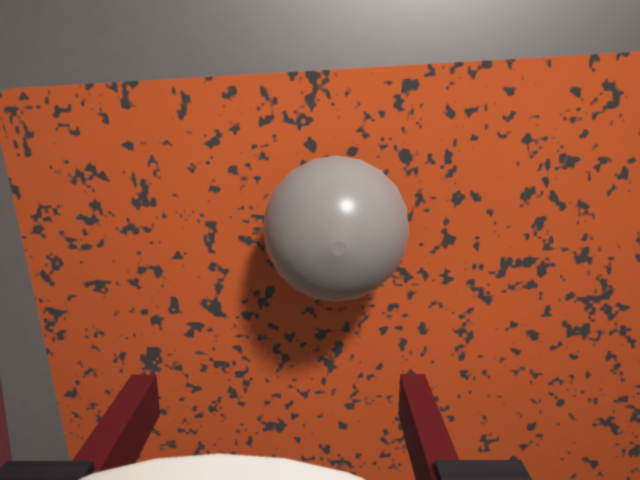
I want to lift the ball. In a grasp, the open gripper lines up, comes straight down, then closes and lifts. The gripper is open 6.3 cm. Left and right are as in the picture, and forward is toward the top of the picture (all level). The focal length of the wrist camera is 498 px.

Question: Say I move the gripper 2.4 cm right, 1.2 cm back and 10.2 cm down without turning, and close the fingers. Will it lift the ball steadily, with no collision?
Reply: No
